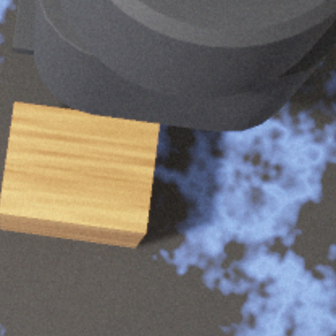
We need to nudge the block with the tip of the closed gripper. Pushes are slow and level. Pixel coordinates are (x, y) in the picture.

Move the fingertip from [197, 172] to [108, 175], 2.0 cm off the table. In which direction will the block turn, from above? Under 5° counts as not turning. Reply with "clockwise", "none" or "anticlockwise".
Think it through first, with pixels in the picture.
In the picture, it goes mostly left.
The center of mass is at [76, 177].
The push's line passes through the center of mass.
Pushing left, through the center of mass, slides it with almost no turn.
Answer: none
